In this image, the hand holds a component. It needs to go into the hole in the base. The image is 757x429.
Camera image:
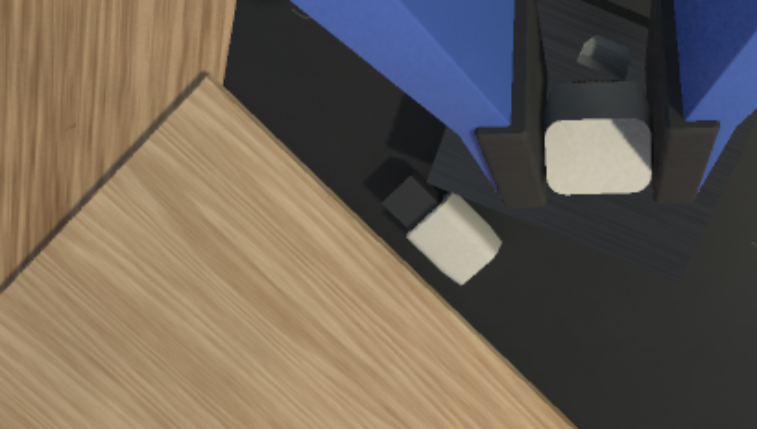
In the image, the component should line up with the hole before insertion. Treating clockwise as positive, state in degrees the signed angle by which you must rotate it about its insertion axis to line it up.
+24°
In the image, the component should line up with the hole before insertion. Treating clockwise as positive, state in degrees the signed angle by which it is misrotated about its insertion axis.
-24°
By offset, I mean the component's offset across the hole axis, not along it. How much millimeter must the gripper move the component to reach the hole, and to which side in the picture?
0.8 mm to the left
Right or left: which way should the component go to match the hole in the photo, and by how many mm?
Left, 0.8 mm
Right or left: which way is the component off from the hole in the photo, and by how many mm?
Right, 0.8 mm
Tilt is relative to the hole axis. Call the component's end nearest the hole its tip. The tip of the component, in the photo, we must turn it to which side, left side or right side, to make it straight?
right
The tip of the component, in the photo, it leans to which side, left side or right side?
left
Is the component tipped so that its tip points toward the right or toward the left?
Its tip points toward the left.
